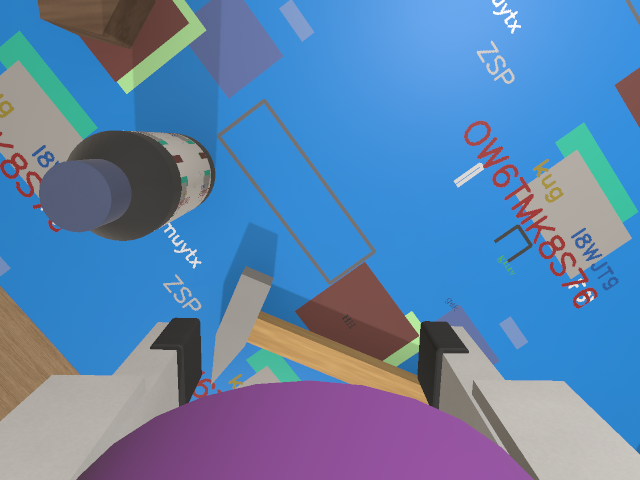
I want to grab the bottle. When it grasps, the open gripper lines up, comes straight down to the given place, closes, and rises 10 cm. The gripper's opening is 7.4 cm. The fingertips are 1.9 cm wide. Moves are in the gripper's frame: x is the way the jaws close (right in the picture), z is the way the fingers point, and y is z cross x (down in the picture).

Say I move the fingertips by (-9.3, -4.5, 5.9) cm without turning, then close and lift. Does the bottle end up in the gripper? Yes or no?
Yes

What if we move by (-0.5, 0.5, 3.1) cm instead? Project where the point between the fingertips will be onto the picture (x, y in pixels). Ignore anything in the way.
(299, 329)

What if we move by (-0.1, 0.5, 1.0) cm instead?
(308, 351)

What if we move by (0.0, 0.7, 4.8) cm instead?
(310, 318)

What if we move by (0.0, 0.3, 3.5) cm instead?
(310, 320)

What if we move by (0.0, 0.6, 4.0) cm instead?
(310, 323)

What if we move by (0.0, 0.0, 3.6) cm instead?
(310, 313)

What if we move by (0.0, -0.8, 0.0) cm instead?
(310, 326)

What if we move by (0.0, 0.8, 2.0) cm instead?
(311, 348)
